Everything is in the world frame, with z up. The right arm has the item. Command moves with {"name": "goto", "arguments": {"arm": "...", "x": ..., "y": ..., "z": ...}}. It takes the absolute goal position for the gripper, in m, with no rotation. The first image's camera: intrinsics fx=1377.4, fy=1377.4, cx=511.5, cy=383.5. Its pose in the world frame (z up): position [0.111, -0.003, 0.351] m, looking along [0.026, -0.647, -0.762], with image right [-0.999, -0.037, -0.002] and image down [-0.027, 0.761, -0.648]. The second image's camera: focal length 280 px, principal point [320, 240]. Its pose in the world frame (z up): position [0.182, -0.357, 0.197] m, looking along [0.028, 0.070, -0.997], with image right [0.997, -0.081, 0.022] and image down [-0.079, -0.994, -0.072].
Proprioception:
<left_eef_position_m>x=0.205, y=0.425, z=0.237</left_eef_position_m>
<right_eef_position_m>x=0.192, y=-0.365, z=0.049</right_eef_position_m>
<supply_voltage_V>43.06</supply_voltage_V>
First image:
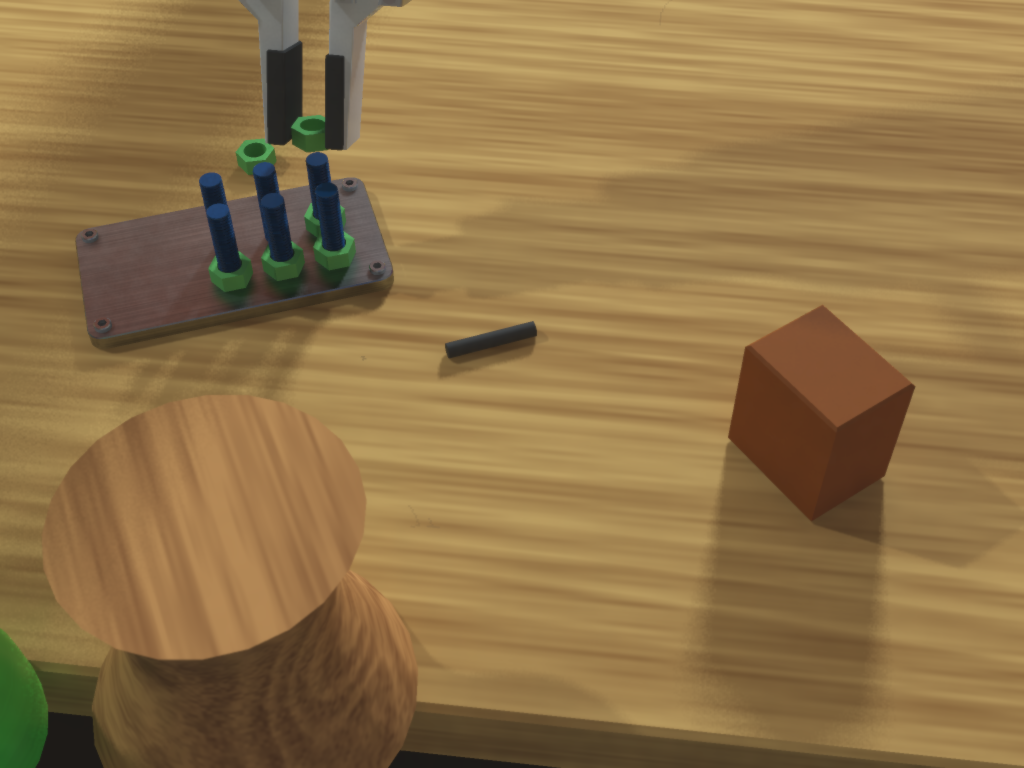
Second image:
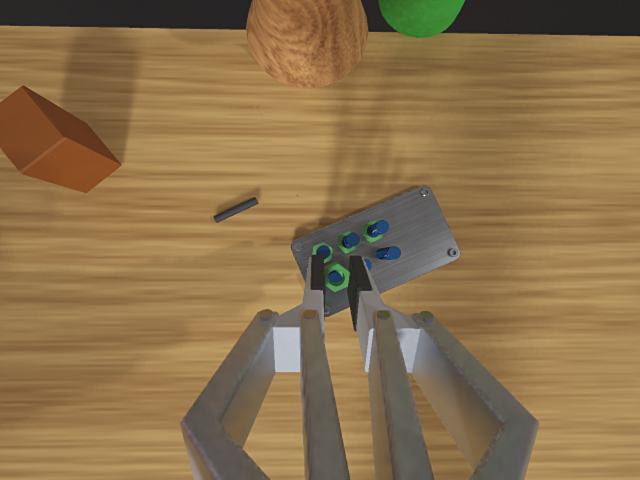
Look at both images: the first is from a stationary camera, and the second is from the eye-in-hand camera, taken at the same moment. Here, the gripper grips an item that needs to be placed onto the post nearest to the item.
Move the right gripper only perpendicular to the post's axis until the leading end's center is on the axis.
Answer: {"name": "goto", "arguments": {"arm": "right", "x": 0.192, "y": -0.368, "z": 0.049}}

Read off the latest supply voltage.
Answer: 43.06 V
